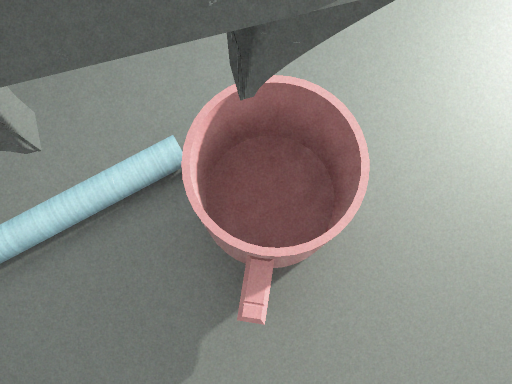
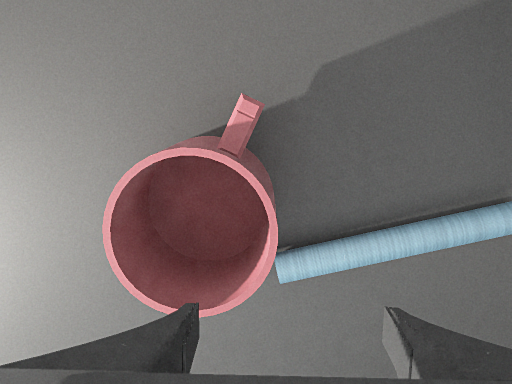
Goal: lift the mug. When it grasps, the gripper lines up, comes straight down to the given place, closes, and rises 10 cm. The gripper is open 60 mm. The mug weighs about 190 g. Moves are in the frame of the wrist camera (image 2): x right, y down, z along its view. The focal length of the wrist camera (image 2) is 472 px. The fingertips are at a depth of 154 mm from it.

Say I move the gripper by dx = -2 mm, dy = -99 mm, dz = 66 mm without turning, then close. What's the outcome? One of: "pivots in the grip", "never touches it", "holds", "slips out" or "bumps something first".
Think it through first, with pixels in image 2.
Open fingertips: (212, 70) and (341, 72)
Their height above the table: 56 mm
Way in: clear.
Between the pads: nothing. They close 4 mm to the side of it.
Answer: never touches it
